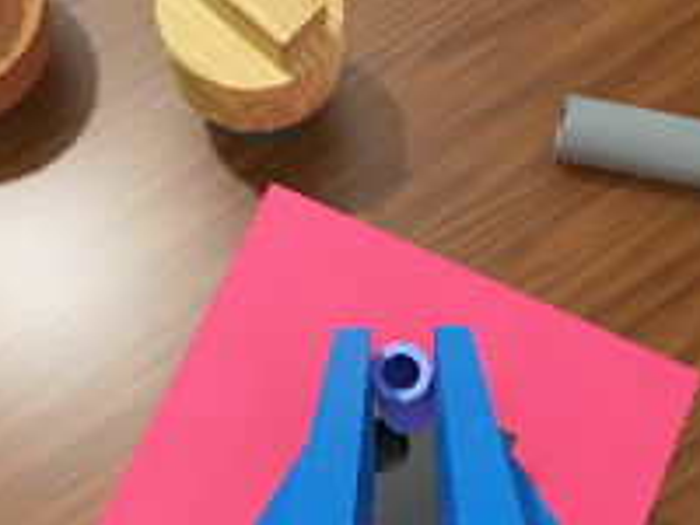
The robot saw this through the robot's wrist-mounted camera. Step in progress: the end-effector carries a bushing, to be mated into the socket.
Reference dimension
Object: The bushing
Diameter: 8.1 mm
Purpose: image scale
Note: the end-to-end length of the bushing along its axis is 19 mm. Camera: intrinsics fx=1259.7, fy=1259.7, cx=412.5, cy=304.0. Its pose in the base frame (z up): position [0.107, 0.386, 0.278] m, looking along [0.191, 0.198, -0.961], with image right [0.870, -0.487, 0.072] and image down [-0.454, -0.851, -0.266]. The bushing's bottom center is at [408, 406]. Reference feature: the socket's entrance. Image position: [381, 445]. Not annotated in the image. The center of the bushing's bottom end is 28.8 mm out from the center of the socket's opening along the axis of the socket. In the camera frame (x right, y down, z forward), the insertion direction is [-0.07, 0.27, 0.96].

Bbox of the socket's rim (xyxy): [353, 418, 409, 473]
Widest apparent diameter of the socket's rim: 56 px
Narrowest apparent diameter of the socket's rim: 55 px
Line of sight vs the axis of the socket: 9°
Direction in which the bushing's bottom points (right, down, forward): [0.05, 0.32, 0.95]
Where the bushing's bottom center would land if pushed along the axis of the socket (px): [396, 439]

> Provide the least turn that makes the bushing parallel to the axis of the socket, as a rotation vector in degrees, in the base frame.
[6, 5, 0]

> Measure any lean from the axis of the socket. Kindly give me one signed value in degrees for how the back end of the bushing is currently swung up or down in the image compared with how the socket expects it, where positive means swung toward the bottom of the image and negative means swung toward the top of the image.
-3°

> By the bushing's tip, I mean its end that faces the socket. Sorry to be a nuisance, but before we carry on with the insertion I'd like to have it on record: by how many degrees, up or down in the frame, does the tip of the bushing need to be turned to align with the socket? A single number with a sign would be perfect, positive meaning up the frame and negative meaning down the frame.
+3°

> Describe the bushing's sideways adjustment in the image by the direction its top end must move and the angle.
Right, 7°

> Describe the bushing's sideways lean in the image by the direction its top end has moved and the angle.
Left, 7°

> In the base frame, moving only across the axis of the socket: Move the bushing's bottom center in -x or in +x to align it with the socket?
-x

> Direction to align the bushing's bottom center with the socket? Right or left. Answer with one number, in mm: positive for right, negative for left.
-2.5
